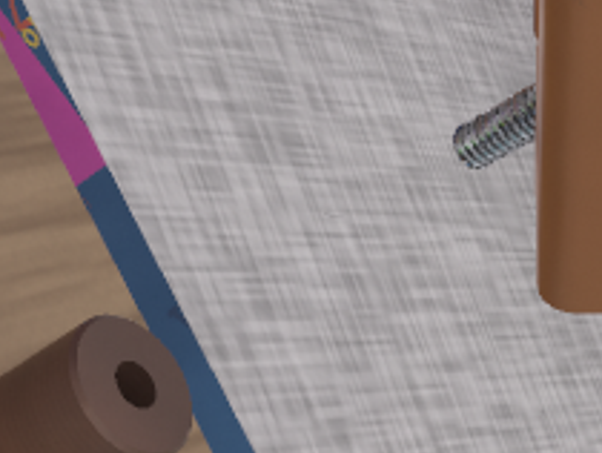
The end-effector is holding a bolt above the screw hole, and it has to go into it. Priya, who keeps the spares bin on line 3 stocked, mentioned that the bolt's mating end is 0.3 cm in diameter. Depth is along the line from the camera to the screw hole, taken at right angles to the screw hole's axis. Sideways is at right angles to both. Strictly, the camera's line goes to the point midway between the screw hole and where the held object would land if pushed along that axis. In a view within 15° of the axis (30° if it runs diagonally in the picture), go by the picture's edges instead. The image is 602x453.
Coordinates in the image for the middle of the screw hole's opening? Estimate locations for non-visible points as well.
[135, 384]

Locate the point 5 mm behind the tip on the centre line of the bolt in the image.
[527, 116]

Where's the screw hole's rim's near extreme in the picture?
[121, 394]

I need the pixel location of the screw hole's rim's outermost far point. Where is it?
[150, 375]

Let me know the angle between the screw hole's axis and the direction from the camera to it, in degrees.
50°

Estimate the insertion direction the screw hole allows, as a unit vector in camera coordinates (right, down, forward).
[-0.75, 0.39, 0.53]

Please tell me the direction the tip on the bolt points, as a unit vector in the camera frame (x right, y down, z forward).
[-0.67, 0.27, 0.69]

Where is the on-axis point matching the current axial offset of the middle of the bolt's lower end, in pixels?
[501, 158]

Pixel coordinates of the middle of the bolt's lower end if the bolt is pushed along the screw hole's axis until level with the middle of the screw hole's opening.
[102, 379]

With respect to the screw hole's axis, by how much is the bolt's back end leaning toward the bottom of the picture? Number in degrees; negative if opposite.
2

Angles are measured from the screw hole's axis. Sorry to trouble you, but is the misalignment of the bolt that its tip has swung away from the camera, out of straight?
Yes

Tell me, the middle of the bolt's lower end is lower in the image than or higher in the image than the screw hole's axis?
higher

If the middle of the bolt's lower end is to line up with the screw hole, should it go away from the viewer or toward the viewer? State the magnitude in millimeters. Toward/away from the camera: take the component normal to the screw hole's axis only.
away, 2.6 mm
